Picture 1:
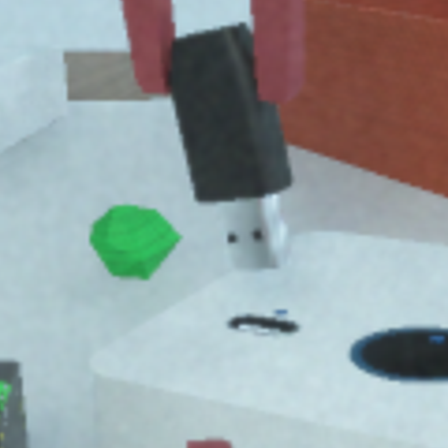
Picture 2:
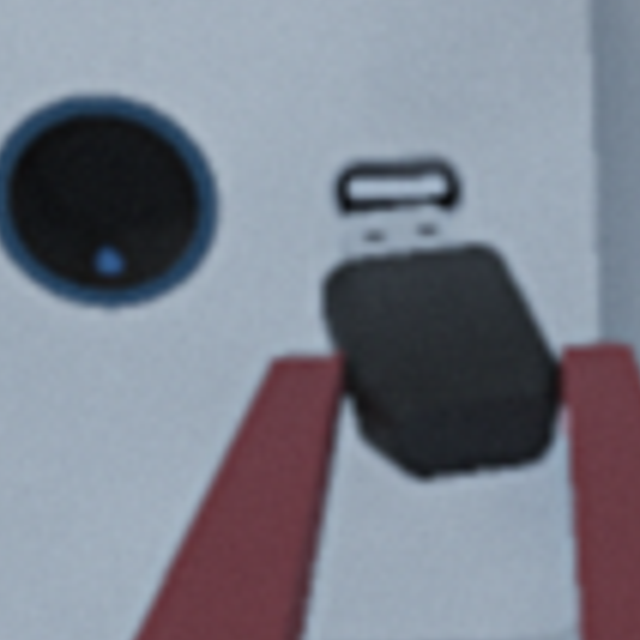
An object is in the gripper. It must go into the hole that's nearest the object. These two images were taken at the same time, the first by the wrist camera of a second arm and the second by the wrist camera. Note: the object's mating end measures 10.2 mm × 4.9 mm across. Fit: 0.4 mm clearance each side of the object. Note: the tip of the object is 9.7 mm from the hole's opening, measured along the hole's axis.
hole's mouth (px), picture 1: (263, 325)
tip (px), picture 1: (260, 266)
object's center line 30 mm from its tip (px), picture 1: (217, 72)
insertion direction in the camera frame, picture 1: [0.08, 0.94, 0.34]
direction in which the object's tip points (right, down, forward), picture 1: [0.24, 0.95, 0.21]
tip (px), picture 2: (392, 236)
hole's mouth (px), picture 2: (396, 191)
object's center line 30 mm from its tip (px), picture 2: (459, 397)
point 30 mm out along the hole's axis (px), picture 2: (379, 342)
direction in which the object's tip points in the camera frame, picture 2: [-0.19, -0.34, 0.92]
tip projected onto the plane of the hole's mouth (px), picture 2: (396, 191)
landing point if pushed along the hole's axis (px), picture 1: (262, 325)

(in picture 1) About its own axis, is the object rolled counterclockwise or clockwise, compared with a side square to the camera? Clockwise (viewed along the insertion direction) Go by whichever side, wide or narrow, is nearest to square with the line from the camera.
clockwise

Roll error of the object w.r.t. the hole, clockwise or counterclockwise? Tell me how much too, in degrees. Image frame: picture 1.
0°

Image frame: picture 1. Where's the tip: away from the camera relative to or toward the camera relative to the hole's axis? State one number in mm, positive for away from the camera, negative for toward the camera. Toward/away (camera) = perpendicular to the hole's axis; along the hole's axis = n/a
0

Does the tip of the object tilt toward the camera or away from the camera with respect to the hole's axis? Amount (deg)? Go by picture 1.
toward, 6°

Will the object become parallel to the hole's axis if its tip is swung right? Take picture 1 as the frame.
no

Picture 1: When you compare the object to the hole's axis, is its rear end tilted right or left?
left
